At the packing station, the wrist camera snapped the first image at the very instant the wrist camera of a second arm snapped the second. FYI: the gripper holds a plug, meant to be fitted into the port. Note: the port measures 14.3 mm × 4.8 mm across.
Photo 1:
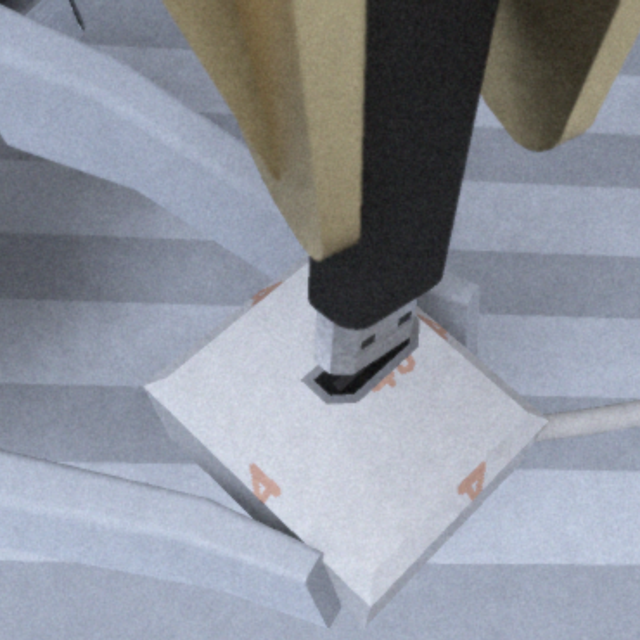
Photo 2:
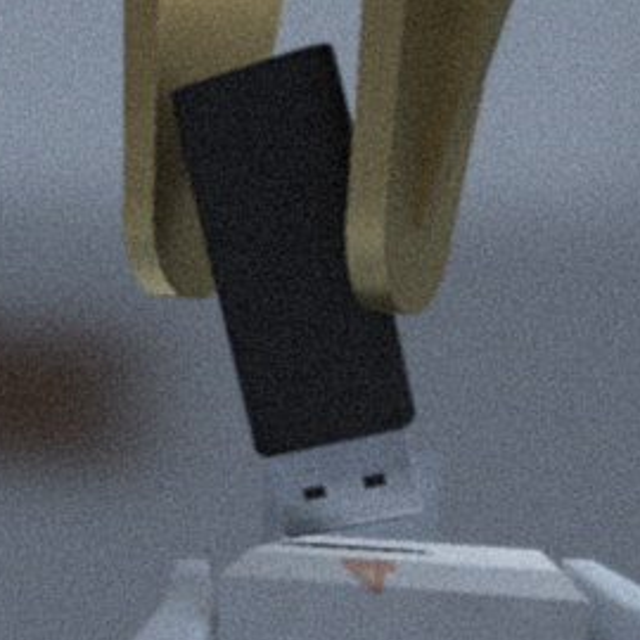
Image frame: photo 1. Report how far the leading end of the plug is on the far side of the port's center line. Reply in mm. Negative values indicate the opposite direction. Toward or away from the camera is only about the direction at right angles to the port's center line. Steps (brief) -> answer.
Photo 1: tip at [369, 346], port at [368, 356]
Photo 2: tip at [355, 522], port at [354, 547]
Let g be the gap along the axis, d the offset away from photo 1's camera, and s the offset to the right in photo 1
s ≈ 0.0 mm
In photo 1 it looks 1.2 mm out along the axis: 0.45 g + 0.89 d = 1.2
In photo 2 it looks 2.6 mm out along the axis: 1.0 g - 0.03 d + 0.05 s = 2.6
Solving: g = 2.6 mm, d = 0.0 mm
Answer: 0.0
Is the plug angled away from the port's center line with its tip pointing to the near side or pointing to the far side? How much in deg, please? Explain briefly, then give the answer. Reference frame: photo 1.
Tip at [369, 346]
30 mm back along its center line: [399, 109]
If it were straight, that would be at [385, 182]
The difference has a component of 86.3 px to the far side
At about 9.04 px/mm, that's 86.3 / 9.04 = 9.5 mm
Its rear end leans asin(9.5 / 30) = 18° that way, so its tip points to the near side
Answer: Near side, 18°
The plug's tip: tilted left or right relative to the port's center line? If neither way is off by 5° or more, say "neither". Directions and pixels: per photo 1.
neither
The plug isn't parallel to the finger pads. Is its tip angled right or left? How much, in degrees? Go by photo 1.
Left, 16°
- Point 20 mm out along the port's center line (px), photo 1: [377, 265]
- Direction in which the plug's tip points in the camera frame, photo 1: [-0.13, 0.63, 0.76]
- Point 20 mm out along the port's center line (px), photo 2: [366, 353]
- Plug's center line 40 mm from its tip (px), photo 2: [265, 133]
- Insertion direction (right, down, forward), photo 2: [-0.05, 1.00, 0.05]
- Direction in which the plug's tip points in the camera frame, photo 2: [0.25, 0.96, 0.15]
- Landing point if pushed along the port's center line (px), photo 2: [354, 547]
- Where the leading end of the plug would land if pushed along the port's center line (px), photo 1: [368, 355]
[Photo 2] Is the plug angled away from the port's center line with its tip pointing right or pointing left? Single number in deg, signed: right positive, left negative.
16
